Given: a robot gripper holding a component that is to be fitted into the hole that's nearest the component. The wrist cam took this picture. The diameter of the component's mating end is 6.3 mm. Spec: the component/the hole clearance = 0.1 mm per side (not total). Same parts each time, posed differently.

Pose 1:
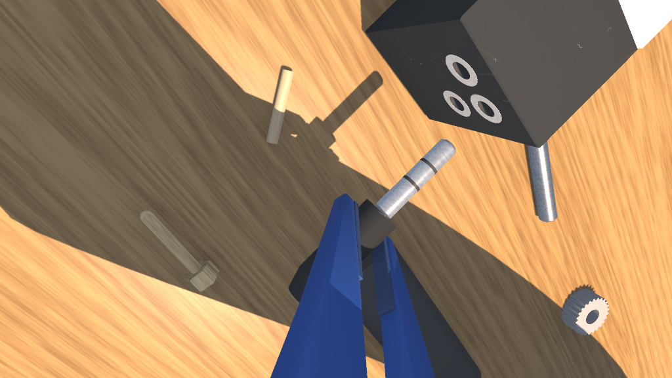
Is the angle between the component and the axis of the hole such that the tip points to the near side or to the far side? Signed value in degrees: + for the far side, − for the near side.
0

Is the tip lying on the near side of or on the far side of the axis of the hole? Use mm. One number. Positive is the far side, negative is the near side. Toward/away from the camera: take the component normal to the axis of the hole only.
0.0
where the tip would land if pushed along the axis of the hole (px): (485, 108)

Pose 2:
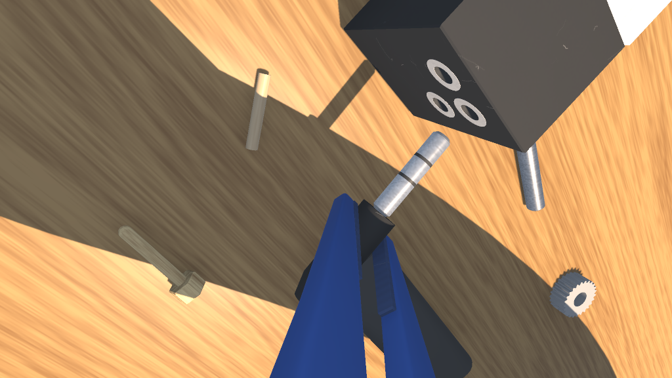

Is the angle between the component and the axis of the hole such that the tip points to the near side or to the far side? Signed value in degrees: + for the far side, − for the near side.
-3

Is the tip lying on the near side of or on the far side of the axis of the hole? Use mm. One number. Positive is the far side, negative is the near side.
+1.3
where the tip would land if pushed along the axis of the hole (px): (466, 111)

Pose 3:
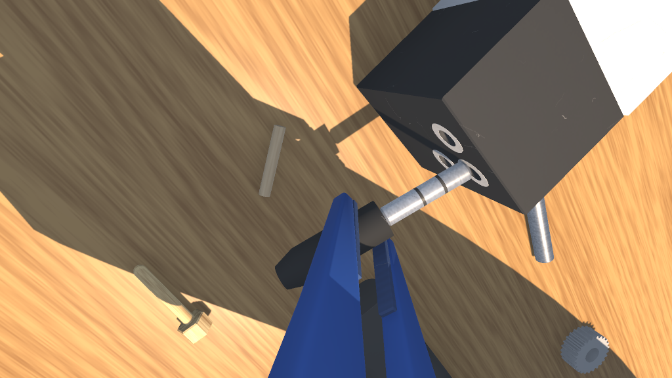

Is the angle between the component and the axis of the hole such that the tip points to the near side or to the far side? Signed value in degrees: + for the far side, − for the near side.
+3

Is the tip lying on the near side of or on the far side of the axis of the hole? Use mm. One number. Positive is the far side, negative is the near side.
-1.4
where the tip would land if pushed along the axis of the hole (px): (468, 167)
